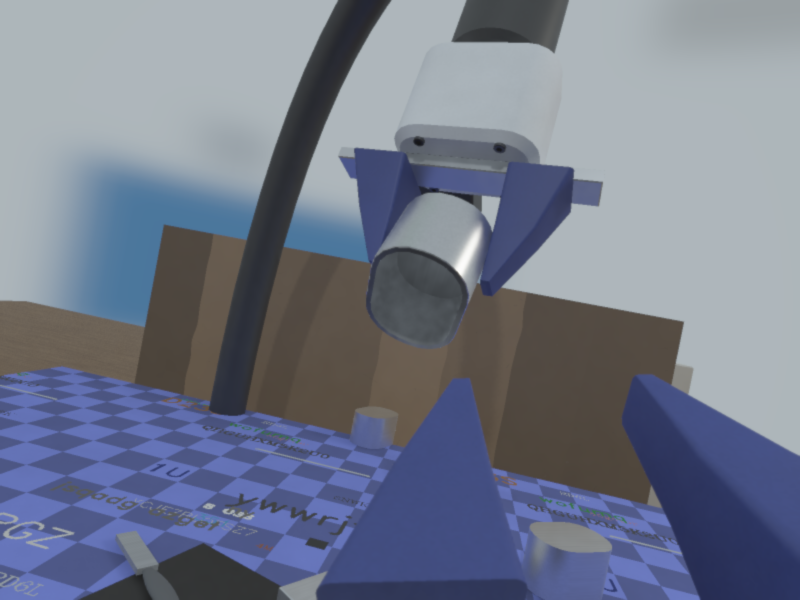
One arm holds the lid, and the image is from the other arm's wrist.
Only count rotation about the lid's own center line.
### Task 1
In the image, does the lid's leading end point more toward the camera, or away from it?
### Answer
toward

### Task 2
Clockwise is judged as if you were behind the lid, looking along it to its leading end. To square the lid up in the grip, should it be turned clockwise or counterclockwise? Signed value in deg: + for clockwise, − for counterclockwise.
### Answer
+17

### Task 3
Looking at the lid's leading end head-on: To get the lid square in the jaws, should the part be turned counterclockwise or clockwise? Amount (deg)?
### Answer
counterclockwise, 17 degrees
